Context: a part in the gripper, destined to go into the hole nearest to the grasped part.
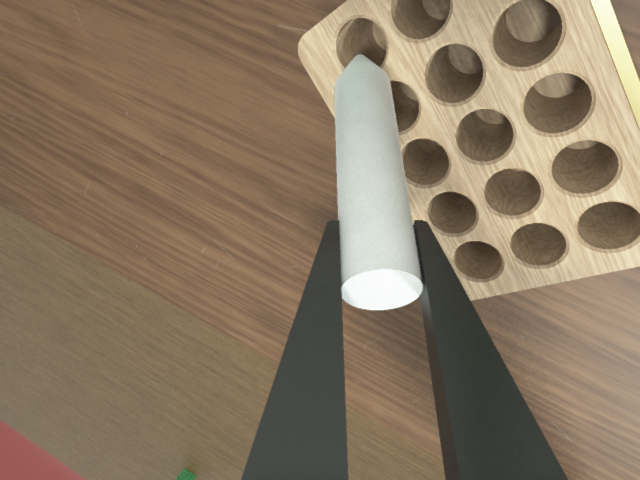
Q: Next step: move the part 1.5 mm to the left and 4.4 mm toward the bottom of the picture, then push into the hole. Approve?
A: Not yet. That move goes the wrong way. Swing the part's back end 23° to the left and 18° toward the top of the picture, pivoting on its tip. Move the part 1.5 mm to the left and 4.4 mm toward the top of the picture. Then guide it straight in.

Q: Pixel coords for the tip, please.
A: [359, 60]

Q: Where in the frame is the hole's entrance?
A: [359, 48]

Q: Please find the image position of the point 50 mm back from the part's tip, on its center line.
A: [366, 135]

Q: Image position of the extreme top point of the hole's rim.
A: [361, 18]

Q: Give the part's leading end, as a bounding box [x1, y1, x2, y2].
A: [353, 54, 366, 66]

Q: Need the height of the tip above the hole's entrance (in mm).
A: 3.3 mm

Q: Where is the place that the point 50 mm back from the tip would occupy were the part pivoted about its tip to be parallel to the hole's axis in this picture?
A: [311, 91]

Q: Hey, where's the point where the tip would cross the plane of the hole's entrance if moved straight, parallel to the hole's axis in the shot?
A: [362, 58]

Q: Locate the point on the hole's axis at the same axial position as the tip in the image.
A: [357, 49]

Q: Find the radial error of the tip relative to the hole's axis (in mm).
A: 4.6 mm
